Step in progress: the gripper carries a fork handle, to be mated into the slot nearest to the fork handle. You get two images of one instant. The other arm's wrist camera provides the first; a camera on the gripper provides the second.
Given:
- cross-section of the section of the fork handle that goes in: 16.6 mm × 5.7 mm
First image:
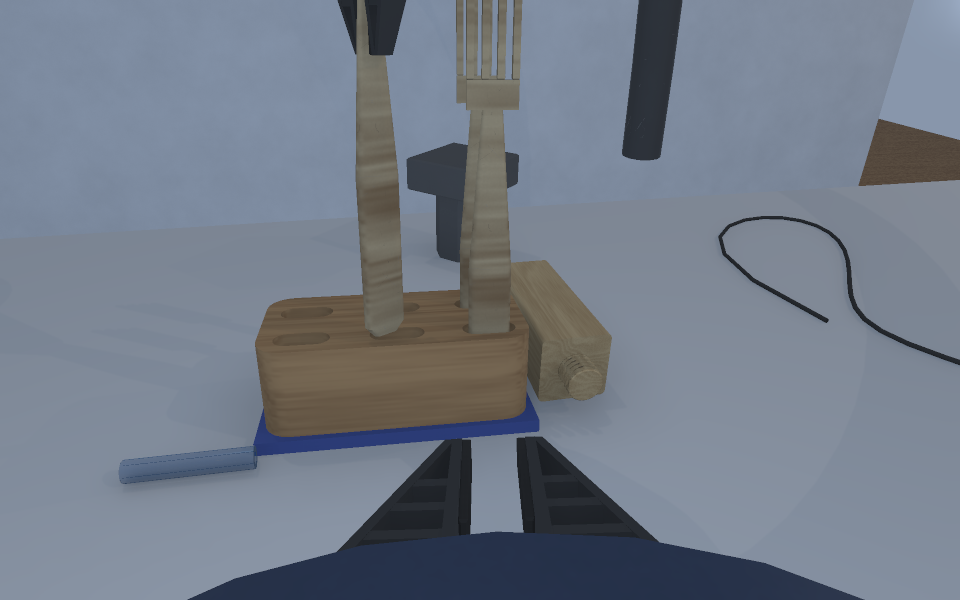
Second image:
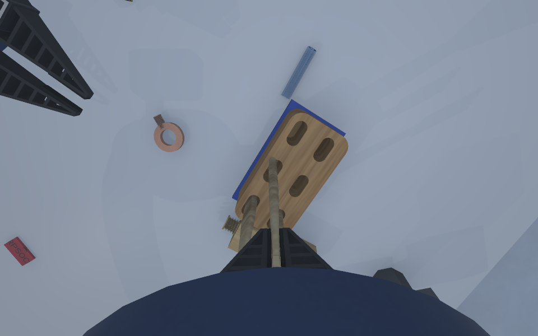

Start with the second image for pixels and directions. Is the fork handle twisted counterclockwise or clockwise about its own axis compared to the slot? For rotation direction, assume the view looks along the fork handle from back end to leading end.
counterclockwise
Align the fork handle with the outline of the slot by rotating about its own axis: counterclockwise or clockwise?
clockwise
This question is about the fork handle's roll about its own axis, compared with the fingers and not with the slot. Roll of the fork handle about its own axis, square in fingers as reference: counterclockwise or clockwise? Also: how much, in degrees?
0°
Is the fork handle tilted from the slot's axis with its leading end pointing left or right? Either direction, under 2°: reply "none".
none
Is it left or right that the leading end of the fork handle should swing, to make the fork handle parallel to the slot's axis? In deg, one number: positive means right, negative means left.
0
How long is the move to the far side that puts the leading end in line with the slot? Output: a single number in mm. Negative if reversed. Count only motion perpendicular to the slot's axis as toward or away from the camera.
+5.4
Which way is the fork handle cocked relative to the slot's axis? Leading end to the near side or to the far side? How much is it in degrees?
0°
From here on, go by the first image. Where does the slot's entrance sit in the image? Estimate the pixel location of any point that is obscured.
(397, 333)
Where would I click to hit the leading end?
(385, 332)
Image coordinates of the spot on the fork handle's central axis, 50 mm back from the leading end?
(378, 204)
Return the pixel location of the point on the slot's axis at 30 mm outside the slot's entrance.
(394, 260)
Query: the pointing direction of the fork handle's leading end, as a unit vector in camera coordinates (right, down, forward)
[-0.01, 0.93, 0.37]
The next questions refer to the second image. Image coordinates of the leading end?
(272, 165)
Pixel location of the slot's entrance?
(272, 171)
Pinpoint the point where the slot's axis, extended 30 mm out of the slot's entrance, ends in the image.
(273, 184)
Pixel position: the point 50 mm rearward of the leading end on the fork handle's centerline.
(273, 189)
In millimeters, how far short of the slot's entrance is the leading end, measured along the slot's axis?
2.1 mm
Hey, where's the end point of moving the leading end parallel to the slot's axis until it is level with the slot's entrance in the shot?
(272, 164)
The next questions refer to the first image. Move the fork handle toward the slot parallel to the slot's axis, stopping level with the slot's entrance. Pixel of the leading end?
(385, 337)
